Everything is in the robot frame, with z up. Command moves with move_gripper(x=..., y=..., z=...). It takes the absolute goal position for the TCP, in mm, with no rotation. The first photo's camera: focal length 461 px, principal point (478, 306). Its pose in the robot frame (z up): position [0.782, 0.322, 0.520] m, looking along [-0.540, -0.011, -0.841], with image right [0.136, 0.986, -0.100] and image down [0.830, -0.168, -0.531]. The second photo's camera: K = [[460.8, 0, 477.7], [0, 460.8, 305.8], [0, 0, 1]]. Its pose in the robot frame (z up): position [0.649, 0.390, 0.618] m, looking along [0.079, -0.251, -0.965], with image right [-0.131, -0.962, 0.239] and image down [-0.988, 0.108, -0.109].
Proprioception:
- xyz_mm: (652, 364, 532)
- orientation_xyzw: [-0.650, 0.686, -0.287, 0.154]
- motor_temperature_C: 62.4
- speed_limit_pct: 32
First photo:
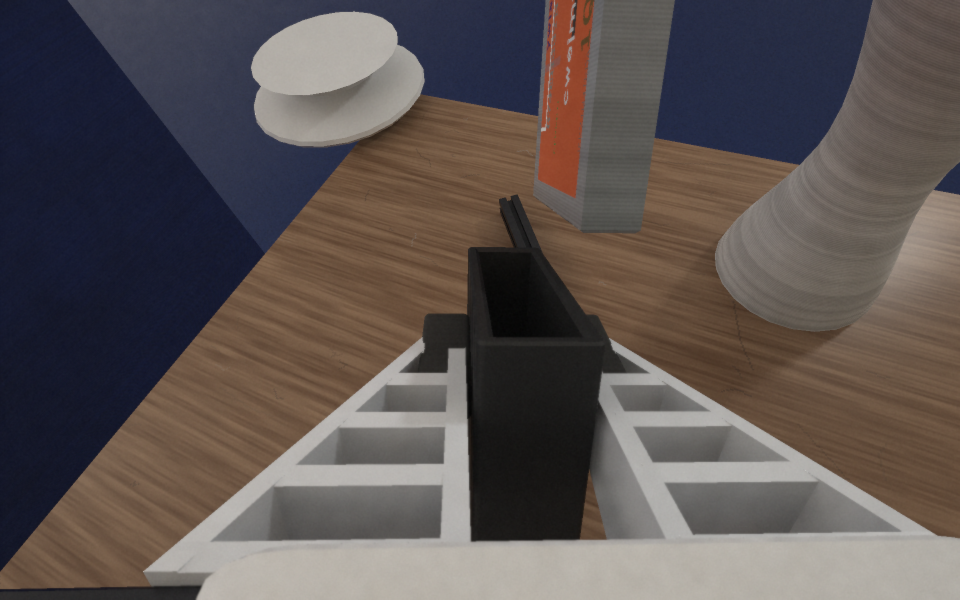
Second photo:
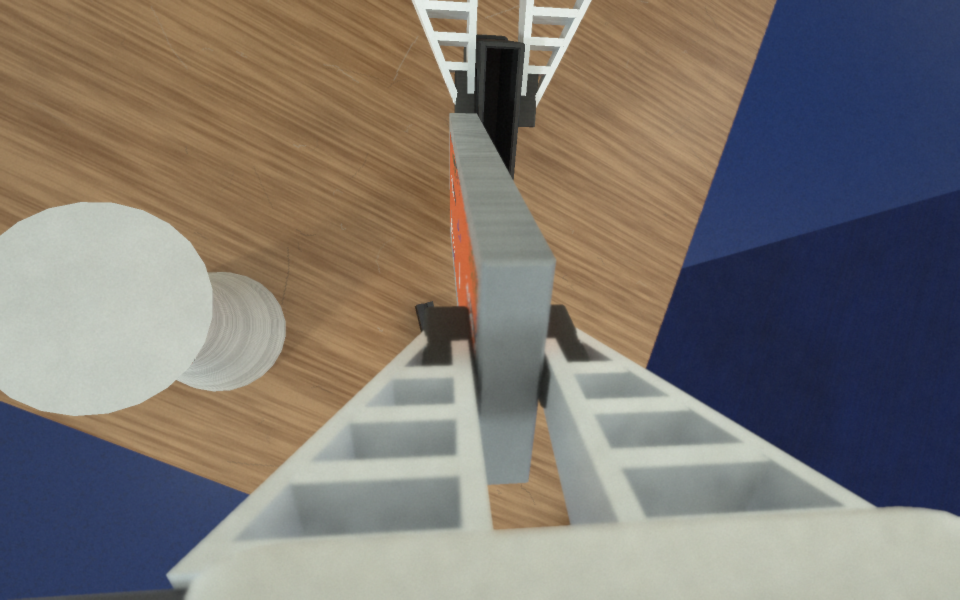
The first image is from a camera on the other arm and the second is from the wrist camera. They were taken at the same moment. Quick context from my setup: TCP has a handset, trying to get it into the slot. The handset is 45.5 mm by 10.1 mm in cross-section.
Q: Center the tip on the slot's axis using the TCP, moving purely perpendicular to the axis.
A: move_gripper(x=667, y=350, z=546)

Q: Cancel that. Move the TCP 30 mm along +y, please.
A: move_gripper(x=652, y=394, z=532)

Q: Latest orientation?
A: [-0.650, 0.686, -0.287, 0.154]
